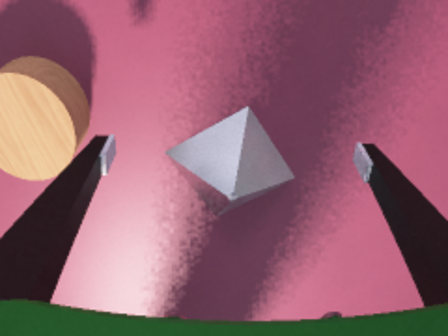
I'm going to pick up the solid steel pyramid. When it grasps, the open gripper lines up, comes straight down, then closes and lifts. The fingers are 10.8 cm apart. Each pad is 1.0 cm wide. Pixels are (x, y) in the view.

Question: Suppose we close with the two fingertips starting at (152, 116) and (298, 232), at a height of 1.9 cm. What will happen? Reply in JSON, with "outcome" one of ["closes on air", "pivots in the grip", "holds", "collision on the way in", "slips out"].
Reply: {"outcome": "slips out"}
